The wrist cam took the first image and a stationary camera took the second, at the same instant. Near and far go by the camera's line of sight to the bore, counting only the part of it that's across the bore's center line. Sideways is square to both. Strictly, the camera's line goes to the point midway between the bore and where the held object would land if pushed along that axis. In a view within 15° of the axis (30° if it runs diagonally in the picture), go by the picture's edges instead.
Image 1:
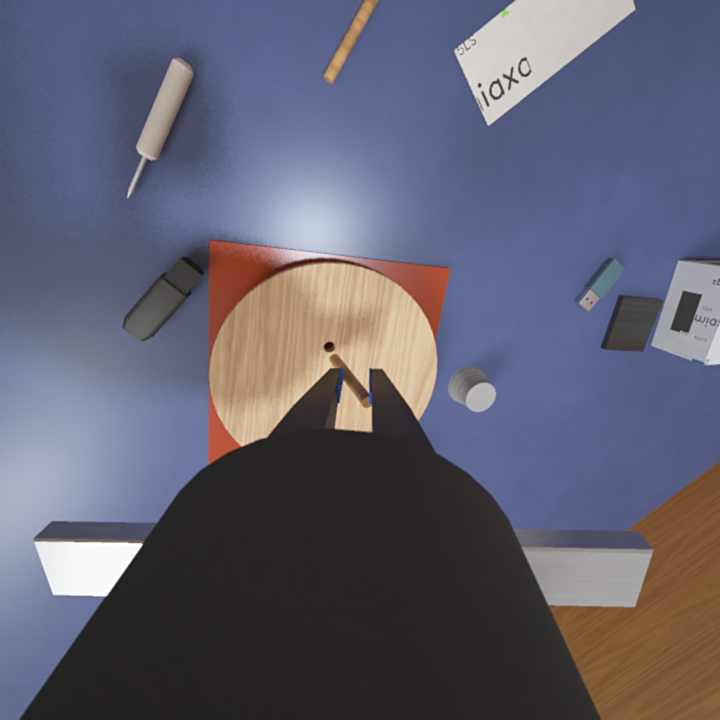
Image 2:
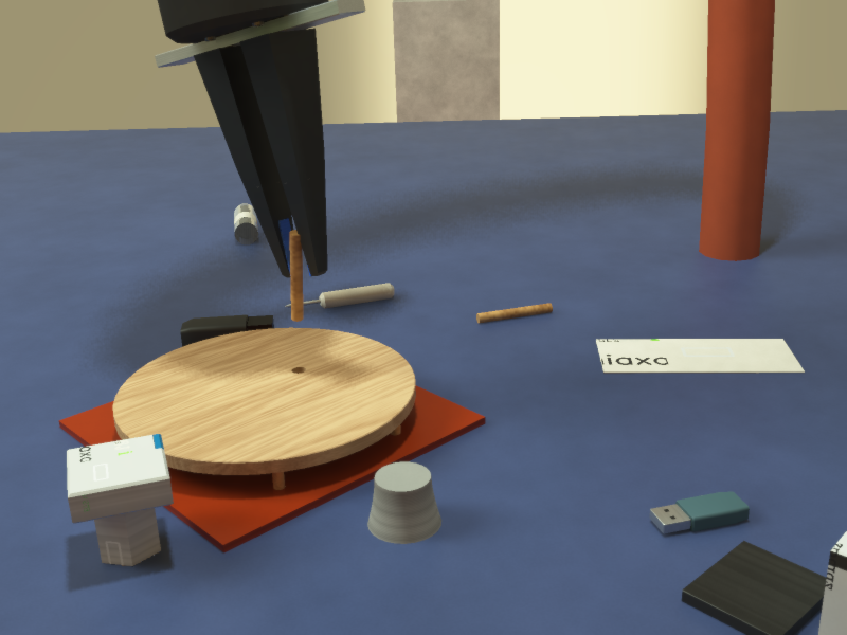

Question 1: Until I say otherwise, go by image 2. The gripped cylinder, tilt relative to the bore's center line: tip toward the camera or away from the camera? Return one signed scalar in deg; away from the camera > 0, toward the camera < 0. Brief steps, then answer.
If it were straight, the gripped cylinder would be seen about 68° from end-on
It's seen about 58° from end-on
Its rear end leans 68 - 58 = 10° toward the camera, so its tip points away from the camera
Answer: +10

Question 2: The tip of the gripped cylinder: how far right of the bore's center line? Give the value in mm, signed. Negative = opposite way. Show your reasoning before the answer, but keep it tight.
Tip at [297, 318], bore at [299, 370]
Gap along the axis ≈ 26.5 mm
Pushed straight in, it lands at [301, 367]
Its miss has a component of 2.6 px right
Scale that way ≈ 2.04 px/mm
Offset = 2.6 / 2.04 = 1.3 mm
Answer: +1.3

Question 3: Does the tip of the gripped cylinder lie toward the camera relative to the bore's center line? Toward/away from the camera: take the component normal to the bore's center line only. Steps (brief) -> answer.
Image 2: tip at [297, 318], bore at [299, 370]
Image 1: tip at [334, 358], bore at [329, 347]
Let g be the gap along the axis, d the offset away from image 2's camera, and s the offset to the right in image 2
s ≈ 1.3 mm
In image 2 it looks 25.2 mm out along the axis: 0.91 g + 0.42 d = 25.2
In image 1 it looks 6.8 mm out along the axis: 0.36 g - 0.83 d - 0.43 s = 6.8
Solving: g = 26.5 mm, d = 2.6 mm
Answer: No

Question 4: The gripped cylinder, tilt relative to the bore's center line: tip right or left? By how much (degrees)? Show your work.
Tip at [297, 318]
30 mm back along its center line: [296, 264]
If it were straight, that would be at [292, 259]
The difference has a component of 3.5 px right
At about 2.13 px/mm, that's 3.5 / 2.13 = 1.6 mm
Its rear end leans asin(1.6 / 30) = 3° that way, so its tip points left
Answer: 3 degrees left
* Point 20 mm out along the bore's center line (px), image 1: [334, 359]
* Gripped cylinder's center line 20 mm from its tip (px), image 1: [347, 375]
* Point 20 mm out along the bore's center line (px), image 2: [295, 332]
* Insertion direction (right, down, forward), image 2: [0.03, 0.92, 0.38]
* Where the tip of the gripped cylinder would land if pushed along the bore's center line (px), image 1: [327, 342]

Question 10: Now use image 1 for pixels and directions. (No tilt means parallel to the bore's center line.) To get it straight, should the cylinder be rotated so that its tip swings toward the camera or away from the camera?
Away from the camera

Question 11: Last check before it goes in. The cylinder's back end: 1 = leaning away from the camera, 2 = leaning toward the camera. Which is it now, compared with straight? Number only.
1
